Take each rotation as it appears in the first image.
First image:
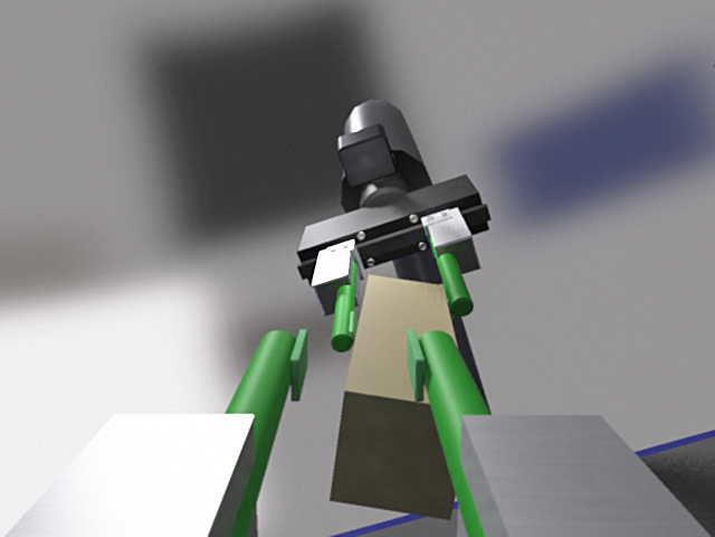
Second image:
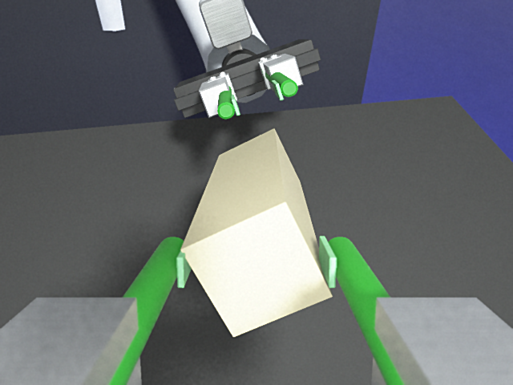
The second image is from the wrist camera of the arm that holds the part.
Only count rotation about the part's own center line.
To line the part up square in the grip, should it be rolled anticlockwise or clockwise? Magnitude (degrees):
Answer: anticlockwise, 26°
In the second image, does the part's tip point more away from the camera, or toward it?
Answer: away
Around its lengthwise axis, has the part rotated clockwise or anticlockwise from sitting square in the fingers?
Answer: clockwise
